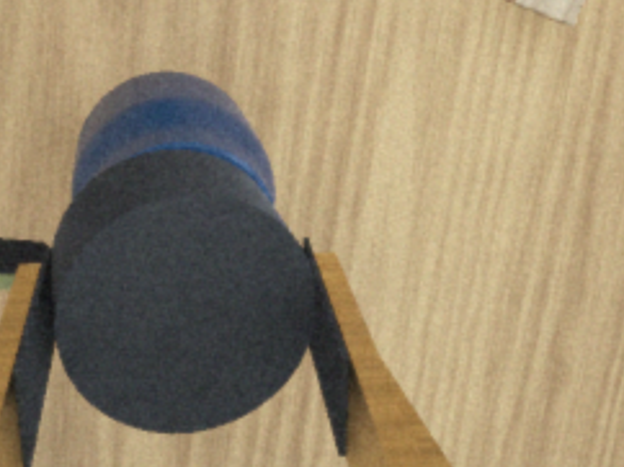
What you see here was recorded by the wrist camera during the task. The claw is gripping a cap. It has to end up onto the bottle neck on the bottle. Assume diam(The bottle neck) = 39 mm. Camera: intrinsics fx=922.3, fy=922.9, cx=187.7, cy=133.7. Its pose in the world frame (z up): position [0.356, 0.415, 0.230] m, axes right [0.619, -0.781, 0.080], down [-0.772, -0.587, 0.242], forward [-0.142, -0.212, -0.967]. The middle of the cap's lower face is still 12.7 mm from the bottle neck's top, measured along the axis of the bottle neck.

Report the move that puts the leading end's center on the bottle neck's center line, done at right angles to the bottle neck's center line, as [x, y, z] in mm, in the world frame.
[1.9, -3.0, 0.0]
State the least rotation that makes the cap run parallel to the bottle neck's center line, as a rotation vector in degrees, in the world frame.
[-6, 0, 0]
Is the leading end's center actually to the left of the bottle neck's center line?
Yes
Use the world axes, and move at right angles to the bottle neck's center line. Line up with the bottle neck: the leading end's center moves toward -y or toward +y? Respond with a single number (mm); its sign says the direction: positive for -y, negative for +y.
3
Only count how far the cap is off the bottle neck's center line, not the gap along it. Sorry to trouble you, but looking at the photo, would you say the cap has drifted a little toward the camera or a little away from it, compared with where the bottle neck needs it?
toward
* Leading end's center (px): (168, 259)
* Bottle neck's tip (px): (182, 237)
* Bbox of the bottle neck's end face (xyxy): [88, 146, 275, 323]
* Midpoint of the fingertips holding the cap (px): (178, 284)
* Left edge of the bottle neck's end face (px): (90, 254)
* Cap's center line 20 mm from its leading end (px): (186, 311)
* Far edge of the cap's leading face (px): (186, 359)
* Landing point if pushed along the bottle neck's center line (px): (164, 235)
